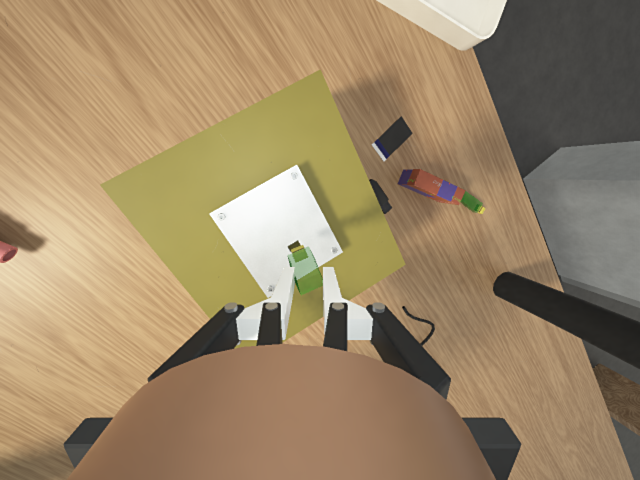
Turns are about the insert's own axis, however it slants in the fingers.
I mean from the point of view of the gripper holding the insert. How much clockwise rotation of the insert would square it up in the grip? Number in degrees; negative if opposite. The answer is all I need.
+20
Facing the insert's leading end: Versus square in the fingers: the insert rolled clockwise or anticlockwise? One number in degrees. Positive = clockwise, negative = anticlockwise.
+20
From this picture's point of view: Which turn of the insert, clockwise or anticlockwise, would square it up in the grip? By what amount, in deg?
20° clockwise
